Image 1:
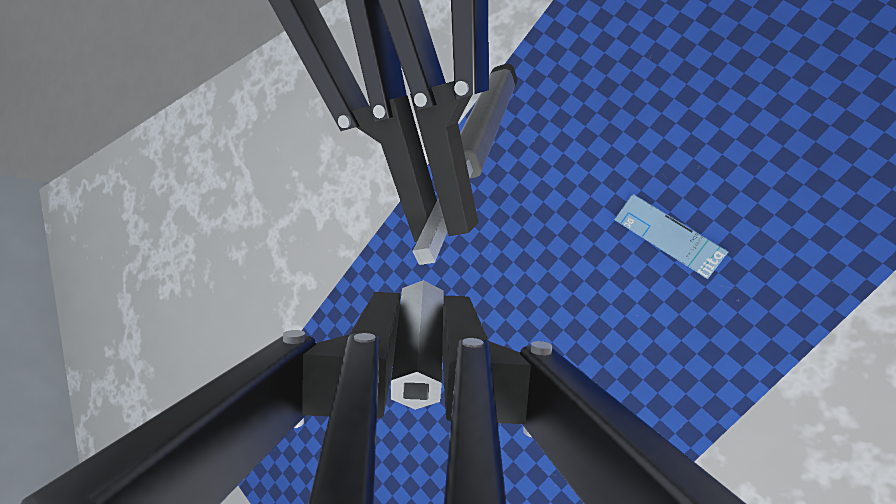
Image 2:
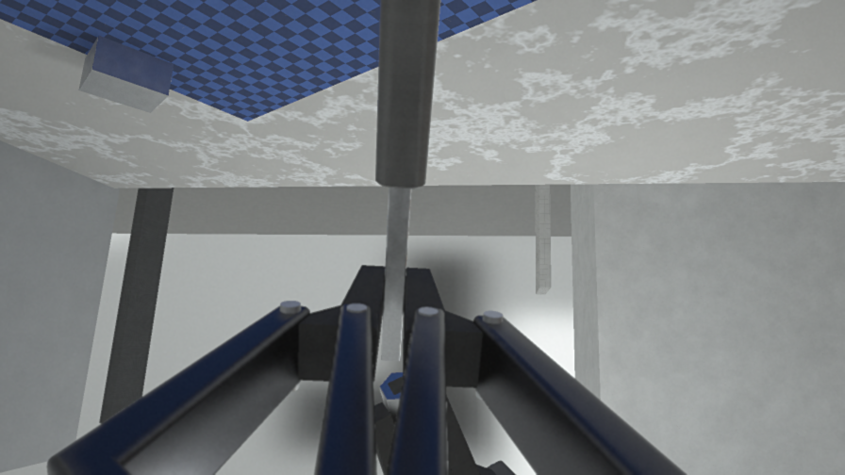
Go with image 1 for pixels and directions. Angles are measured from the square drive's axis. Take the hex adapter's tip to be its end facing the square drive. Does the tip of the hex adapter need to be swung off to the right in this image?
Yes.
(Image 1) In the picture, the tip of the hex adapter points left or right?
left
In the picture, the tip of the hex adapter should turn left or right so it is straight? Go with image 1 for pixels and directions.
right
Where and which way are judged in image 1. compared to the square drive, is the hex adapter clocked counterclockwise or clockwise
clockwise
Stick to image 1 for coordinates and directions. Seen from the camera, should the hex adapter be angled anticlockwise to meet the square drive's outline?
Yes
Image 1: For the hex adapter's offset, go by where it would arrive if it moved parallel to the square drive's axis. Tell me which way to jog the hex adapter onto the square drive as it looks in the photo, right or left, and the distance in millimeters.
Left, 5.0 millimeters
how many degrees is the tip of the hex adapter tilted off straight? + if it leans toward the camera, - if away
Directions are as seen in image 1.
-7°
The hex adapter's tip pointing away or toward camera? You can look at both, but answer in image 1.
away
